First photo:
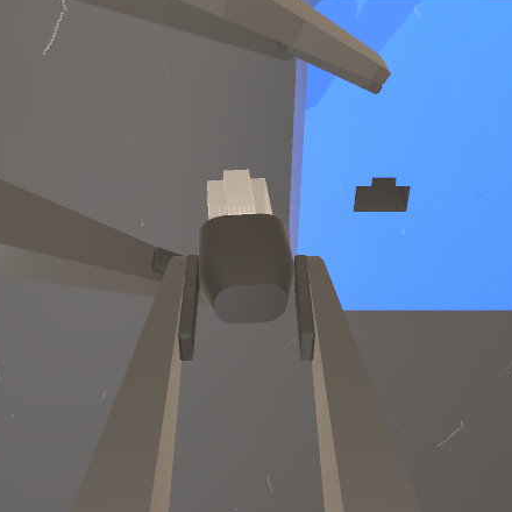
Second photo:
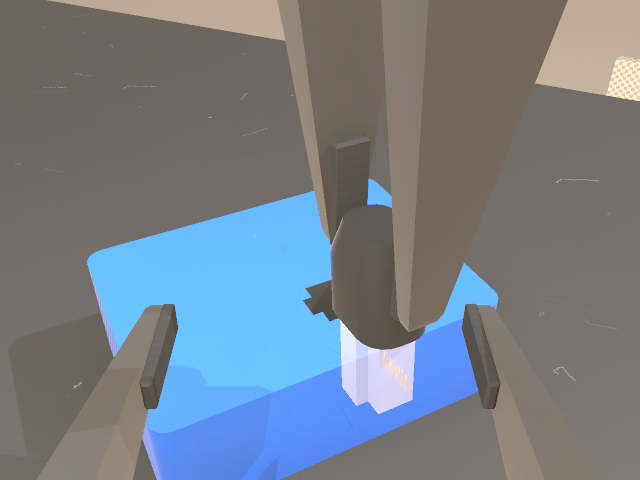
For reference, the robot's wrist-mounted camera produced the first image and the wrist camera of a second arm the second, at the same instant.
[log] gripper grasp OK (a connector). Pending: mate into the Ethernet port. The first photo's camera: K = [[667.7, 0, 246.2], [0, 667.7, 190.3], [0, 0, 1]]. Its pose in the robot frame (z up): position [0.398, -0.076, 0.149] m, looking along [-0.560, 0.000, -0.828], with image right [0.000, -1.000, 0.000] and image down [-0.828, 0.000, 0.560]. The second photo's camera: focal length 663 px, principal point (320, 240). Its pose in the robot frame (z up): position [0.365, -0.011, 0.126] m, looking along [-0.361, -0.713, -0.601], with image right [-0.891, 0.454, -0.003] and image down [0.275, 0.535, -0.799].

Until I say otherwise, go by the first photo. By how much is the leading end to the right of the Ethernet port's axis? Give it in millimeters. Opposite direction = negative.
-30.0
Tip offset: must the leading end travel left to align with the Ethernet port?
no
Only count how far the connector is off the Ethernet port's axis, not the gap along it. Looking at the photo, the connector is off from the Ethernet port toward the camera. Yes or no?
Yes
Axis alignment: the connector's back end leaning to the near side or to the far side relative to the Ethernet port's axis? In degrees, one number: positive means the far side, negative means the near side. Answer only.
1
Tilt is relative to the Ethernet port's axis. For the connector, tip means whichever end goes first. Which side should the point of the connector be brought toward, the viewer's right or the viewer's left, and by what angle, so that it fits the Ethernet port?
The viewer's right, 5°
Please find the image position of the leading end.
(236, 192)
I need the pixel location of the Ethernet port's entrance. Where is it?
(381, 198)
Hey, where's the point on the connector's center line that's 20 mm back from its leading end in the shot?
(244, 255)
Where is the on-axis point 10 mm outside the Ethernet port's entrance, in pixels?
(389, 226)
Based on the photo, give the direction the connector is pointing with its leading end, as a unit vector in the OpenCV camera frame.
[-0.09, -0.56, 0.82]
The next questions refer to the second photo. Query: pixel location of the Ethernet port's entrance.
(331, 299)
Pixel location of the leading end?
(377, 385)
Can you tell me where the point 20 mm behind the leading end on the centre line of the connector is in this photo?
(378, 292)
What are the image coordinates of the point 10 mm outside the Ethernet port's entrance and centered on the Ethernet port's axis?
(331, 263)
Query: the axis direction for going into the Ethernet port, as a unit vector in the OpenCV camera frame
[0.00, 0.80, 0.60]
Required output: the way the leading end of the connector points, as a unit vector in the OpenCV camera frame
[0.04, 0.84, 0.54]
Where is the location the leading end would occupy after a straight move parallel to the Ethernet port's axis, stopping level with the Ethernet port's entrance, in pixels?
(374, 419)
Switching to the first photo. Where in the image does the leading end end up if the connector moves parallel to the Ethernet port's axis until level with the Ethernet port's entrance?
(236, 168)
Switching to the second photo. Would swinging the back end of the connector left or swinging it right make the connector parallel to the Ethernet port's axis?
right
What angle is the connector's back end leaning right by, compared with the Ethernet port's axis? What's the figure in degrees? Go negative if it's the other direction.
-2
